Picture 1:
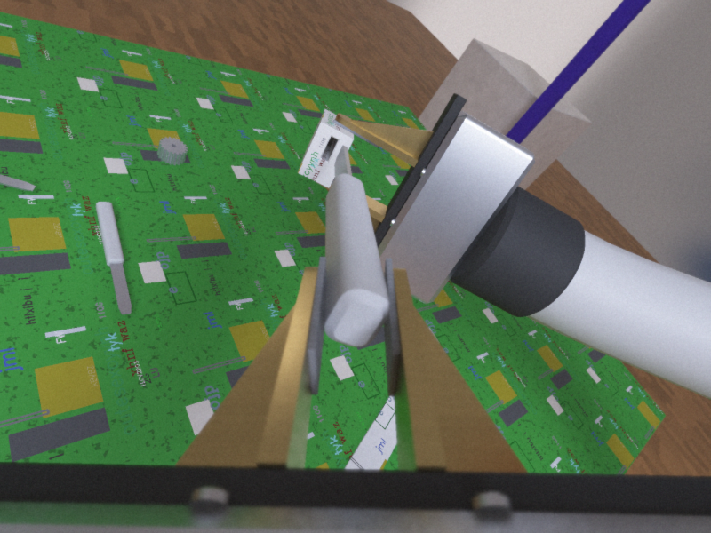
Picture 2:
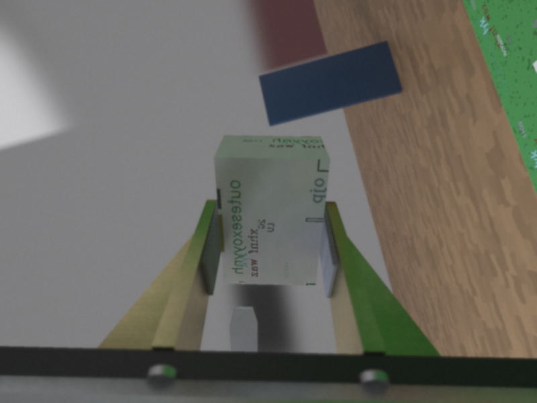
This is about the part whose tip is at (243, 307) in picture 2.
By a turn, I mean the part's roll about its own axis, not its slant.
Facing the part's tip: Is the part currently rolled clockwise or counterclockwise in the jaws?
counterclockwise
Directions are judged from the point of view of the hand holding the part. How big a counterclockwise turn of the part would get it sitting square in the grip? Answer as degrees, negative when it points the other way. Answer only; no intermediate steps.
+26
